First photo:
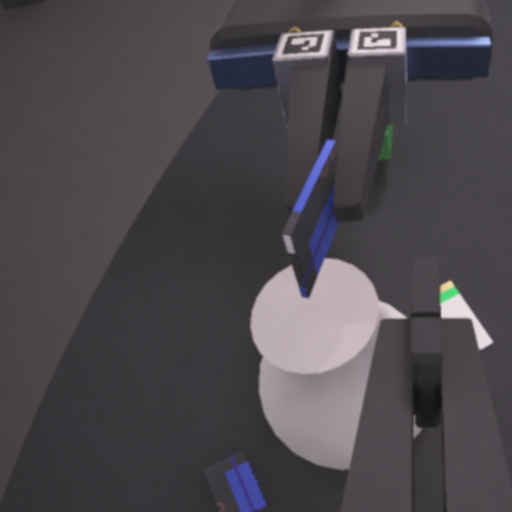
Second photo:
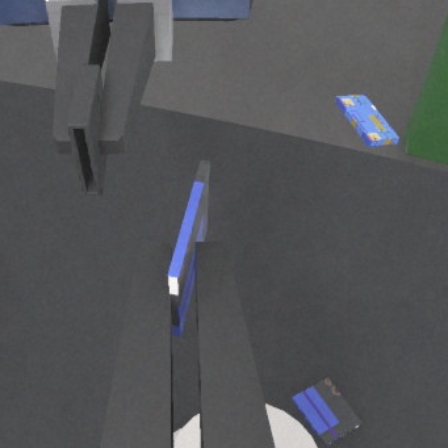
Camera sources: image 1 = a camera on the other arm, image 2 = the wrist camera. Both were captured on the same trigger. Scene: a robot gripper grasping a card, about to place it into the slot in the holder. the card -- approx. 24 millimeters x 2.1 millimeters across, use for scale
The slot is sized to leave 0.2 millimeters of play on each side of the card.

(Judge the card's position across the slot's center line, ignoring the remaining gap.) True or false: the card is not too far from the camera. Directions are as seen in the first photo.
False
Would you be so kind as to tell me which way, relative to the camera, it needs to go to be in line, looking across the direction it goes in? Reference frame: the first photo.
Toward the camera
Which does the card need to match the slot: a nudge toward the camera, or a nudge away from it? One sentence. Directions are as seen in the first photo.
It needs a nudge toward the camera.
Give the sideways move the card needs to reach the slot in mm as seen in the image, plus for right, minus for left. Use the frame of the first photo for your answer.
+29 mm
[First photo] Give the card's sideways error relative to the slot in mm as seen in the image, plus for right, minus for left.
-29 mm
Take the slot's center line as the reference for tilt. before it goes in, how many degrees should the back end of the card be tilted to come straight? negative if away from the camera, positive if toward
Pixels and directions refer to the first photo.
-6°
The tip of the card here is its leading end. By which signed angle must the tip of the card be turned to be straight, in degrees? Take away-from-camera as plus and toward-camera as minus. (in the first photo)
-6°
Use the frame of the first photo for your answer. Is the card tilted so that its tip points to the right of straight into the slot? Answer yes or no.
no
